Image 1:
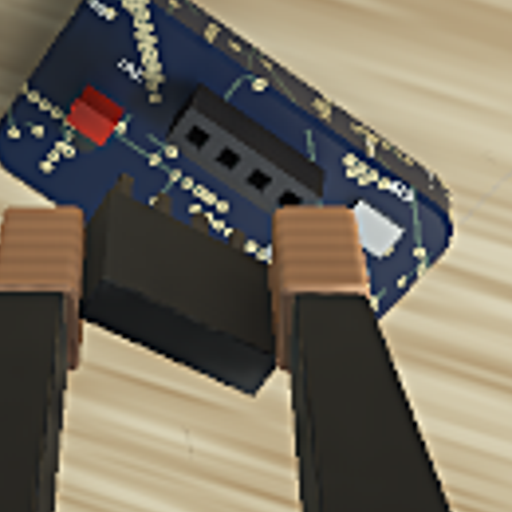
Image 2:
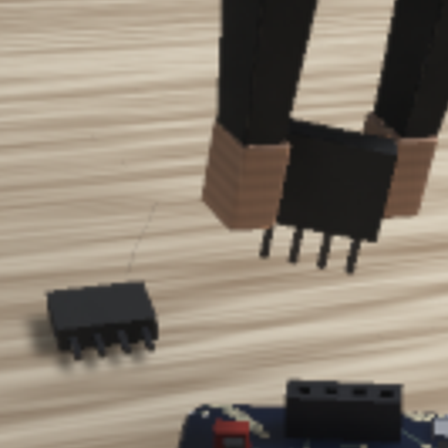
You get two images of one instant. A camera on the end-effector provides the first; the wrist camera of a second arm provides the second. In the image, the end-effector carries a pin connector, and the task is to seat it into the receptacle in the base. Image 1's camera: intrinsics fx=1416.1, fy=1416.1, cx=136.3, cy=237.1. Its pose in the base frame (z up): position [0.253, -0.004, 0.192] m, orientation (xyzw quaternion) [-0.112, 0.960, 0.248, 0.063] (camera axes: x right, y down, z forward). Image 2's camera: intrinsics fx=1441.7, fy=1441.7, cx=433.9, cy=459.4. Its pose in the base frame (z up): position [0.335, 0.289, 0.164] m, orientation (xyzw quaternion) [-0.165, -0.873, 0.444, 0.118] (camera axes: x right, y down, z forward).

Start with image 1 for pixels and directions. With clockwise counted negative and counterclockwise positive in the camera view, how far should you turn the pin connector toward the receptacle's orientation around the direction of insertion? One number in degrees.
-4°
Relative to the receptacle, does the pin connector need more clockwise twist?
Yes.
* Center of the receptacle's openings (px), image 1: (243, 170)
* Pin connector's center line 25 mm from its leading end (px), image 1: (180, 339)
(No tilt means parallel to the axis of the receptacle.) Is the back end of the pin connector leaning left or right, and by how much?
Right, 10°
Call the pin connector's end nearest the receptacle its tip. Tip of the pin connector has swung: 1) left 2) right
1
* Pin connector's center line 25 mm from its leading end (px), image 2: (335, 134)
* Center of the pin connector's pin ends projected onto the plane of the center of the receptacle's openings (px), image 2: (305, 382)
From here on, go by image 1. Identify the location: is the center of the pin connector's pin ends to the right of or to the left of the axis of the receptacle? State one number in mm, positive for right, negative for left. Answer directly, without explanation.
-6.1
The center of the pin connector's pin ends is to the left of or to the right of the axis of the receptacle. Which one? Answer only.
Left
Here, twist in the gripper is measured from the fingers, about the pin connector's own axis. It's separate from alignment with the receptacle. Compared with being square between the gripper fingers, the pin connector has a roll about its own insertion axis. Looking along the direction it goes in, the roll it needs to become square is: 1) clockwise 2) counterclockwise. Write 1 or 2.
2
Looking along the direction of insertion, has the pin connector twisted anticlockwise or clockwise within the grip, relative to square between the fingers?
clockwise
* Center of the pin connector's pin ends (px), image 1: (180, 207)
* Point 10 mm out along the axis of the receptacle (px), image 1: (234, 202)
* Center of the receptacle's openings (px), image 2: (344, 390)
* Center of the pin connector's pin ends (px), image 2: (306, 264)
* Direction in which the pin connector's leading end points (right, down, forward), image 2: [-0.24, 0.79, 0.56]
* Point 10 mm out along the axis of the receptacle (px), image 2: (346, 344)
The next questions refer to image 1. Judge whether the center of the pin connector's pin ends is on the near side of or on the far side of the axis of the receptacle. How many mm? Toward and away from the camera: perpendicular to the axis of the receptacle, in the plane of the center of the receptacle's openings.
Near side, 4.8 mm
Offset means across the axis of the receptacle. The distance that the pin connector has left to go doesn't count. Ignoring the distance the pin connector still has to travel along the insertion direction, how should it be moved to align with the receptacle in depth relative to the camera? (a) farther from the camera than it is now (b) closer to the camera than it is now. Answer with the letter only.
a
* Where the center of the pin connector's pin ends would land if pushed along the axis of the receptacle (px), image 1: (208, 125)
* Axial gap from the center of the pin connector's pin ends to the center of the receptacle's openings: 24.5 mm
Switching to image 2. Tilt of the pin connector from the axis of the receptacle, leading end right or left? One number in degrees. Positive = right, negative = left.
-11
